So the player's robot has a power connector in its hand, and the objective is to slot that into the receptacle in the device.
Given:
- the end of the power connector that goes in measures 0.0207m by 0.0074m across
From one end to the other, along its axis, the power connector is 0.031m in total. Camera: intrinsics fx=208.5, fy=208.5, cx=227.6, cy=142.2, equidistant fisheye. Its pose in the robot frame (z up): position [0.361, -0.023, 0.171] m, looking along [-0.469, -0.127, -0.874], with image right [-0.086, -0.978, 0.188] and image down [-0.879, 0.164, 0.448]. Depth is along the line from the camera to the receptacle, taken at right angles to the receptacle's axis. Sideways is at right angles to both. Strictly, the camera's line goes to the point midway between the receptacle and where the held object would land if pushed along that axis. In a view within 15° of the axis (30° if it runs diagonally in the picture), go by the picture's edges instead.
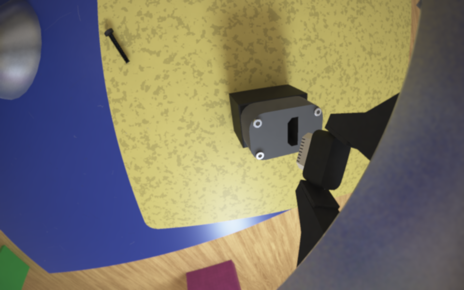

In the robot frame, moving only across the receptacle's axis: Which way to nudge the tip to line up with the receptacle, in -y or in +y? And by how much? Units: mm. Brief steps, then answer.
Move down in the image ≈ -3.1 mm, along [-0.69, 0.72, 0.00]
Move away from the camera ≈ 4.2 mm, along [-0.72, -0.69, 0.00]
y: -3.1 × 0.72 + 4.2 × -0.69 = -5.1 mm
Answer: -y, 5.1 mm

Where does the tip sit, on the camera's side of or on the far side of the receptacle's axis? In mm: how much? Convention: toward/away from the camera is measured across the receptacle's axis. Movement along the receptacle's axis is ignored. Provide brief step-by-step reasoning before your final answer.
Tip at (304, 150), receptacle at (292, 132)
Gap along the axis ≈ 25.3 mm
Pushed straight in, it lands at (286, 132)
Its miss has a component of 5.1 px towards the camera
Scale that way ≈ 1.2 px/mm
Offset = 5.1 / 1.2 = 4.2 mm
Answer: Camera's side, 4.2 mm

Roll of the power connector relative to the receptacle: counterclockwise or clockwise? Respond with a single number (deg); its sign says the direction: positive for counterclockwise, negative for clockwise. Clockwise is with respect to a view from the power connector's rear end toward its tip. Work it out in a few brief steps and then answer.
Across its tip, its midline runs from (299, 168) to (308, 132)
Matched to the receptacle, that would run from (306, 167) to (302, 132)
So it's rolled about 23° clockwise
Answer: -23

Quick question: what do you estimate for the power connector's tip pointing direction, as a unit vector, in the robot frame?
[-0.31, -0.02, -0.95]

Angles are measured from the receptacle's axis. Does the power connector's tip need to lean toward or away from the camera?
It needs to lean toward the camera.

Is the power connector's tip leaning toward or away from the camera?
It's leaning away from the camera.

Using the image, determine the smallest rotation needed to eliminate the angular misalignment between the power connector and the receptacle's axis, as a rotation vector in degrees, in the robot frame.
[1, -18, 0]

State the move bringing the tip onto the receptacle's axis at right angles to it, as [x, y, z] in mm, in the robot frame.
[-0.9, -5.2, 0.0]

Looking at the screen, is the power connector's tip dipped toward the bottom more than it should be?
Yes

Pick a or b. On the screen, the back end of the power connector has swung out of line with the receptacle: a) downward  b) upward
b

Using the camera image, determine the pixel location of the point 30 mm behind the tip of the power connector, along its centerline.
(335, 163)

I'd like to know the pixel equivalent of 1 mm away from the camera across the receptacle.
1.2

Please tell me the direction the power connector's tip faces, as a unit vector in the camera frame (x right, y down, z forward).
[-0.13, -0.16, 0.98]

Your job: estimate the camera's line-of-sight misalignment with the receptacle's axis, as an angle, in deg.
37°

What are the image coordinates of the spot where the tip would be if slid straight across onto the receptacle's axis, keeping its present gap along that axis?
(312, 150)

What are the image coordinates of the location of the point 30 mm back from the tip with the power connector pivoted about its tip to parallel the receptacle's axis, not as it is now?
(334, 181)

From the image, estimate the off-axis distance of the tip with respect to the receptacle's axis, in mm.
5.3 mm
